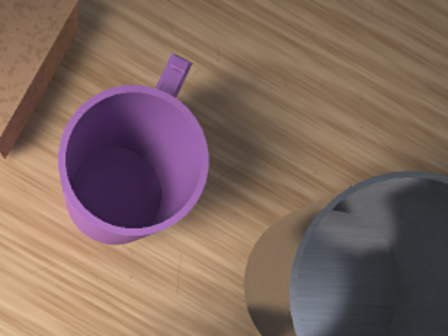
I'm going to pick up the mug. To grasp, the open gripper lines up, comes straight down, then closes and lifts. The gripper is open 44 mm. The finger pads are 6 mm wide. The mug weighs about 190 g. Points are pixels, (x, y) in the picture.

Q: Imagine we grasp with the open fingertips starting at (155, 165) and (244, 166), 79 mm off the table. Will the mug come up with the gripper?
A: Yes
